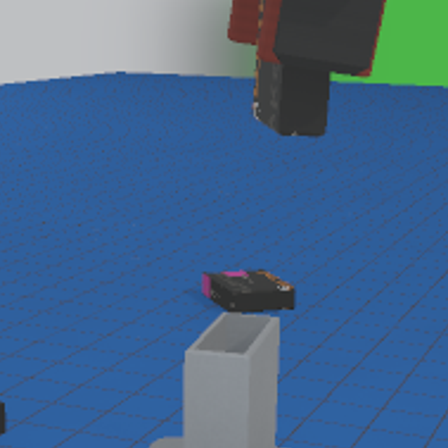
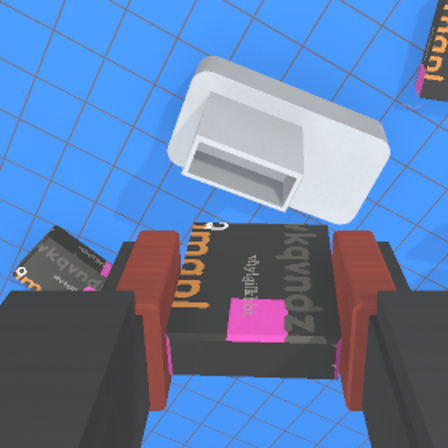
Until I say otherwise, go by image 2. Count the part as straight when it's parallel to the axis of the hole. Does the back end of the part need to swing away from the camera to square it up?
Yes
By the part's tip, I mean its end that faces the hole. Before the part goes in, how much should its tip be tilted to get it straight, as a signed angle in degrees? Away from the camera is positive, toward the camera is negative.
-2.1°
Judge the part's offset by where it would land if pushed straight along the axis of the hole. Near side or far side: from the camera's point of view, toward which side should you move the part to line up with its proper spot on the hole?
Far side
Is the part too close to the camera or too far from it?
Too close
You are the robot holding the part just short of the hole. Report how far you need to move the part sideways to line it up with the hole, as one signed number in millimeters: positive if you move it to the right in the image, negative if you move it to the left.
-6 mm
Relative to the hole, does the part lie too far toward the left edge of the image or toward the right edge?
It lies too far toward the right edge.
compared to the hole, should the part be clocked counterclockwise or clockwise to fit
clockwise
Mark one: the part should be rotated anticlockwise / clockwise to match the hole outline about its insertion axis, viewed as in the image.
clockwise
